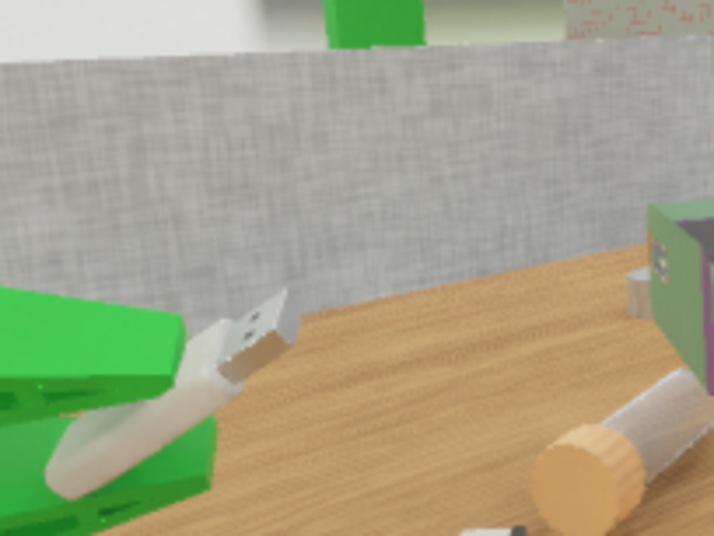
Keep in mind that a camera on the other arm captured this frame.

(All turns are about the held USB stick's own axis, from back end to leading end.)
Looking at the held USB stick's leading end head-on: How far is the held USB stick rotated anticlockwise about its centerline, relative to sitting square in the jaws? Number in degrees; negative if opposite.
-14
